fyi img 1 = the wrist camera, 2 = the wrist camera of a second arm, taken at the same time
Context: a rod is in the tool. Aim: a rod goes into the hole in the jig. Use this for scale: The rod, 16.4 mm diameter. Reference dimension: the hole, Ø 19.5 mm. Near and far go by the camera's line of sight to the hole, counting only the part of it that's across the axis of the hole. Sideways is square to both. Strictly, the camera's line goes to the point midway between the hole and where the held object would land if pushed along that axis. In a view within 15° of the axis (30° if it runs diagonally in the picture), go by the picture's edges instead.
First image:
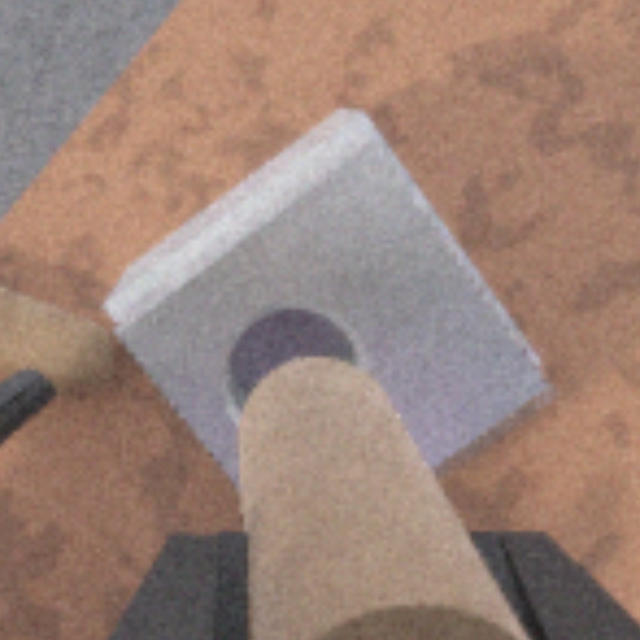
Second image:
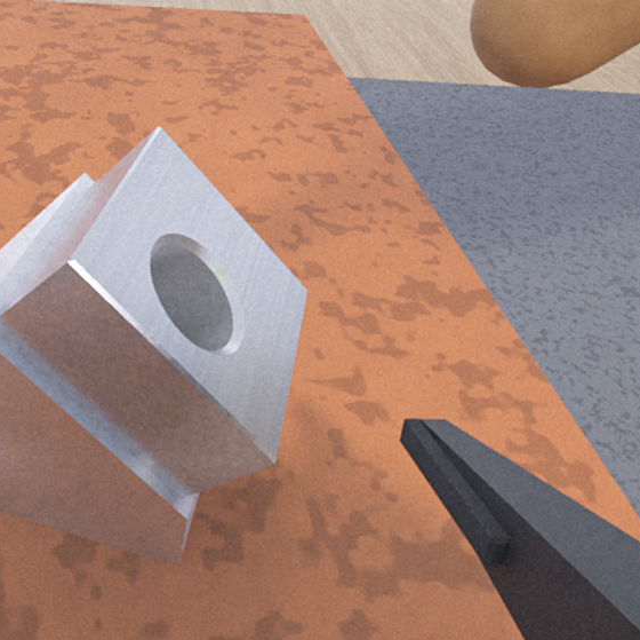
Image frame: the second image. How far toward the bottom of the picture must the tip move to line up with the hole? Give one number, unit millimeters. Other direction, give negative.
5.9
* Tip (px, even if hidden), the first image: [312, 417]
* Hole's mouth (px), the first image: [294, 376]
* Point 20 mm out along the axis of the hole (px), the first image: [300, 408]
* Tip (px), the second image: [480, 58]
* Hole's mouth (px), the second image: [199, 292]
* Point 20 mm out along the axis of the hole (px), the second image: [299, 230]
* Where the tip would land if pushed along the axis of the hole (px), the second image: [183, 260]
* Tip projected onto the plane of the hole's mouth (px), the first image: [292, 335]
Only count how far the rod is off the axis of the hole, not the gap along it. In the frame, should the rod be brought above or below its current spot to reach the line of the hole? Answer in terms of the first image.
Below
